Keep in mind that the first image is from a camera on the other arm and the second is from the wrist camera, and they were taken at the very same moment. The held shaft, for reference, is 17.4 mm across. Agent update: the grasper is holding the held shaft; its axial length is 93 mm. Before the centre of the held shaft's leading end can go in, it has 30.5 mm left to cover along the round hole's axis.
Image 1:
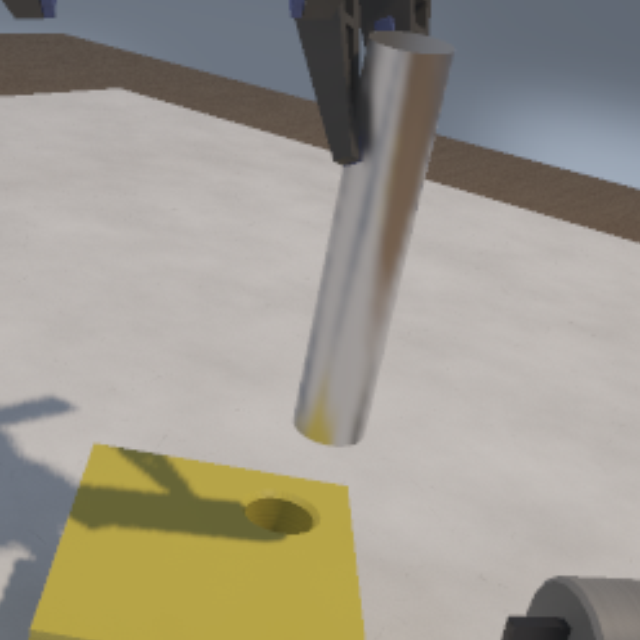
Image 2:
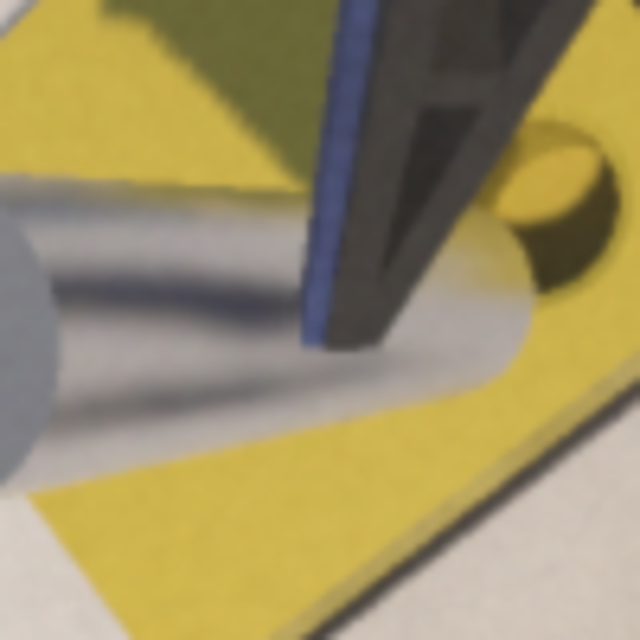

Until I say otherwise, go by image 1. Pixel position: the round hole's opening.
x=280, y=511
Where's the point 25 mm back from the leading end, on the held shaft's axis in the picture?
x=348, y=334
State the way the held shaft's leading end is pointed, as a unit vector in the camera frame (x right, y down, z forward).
[-0.12, 0.89, 0.44]
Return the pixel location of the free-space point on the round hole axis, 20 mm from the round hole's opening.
x=294, y=442
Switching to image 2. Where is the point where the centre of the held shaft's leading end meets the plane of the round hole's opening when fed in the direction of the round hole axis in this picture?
x=495, y=313
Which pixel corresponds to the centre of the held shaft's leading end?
x=438, y=300
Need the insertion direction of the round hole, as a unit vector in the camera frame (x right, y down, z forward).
[0.33, -0.19, 0.92]
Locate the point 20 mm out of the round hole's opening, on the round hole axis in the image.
x=497, y=187
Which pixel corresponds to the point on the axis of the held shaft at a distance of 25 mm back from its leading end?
x=346, y=308
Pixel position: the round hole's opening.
x=530, y=206
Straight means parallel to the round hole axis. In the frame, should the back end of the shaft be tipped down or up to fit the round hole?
up
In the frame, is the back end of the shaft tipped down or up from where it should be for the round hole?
down
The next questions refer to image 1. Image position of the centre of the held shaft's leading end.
x=328, y=425
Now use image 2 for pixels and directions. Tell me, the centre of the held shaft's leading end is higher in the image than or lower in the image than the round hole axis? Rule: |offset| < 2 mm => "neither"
Lower
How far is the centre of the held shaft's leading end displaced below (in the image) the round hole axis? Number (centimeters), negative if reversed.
1.06
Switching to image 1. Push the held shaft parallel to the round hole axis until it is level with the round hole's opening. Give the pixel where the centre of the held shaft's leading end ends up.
x=305, y=534
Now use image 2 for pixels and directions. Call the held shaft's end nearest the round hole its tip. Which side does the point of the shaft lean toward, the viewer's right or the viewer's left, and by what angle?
The viewer's right, 6°
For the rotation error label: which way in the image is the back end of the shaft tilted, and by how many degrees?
Left, 6°
